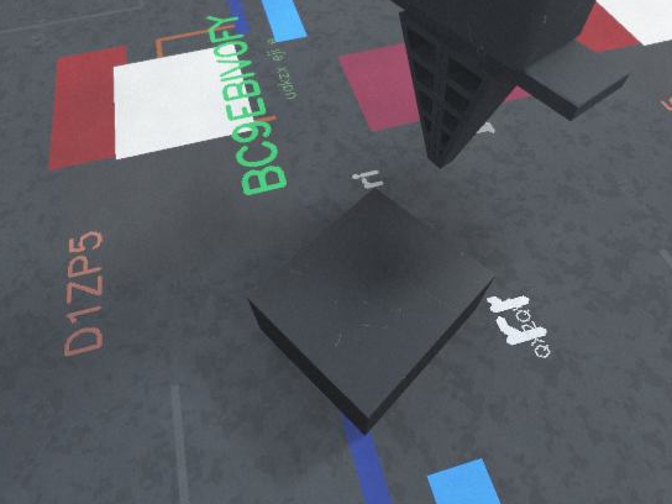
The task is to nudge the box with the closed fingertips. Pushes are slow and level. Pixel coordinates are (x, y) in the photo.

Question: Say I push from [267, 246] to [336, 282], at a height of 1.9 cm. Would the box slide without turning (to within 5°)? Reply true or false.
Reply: true
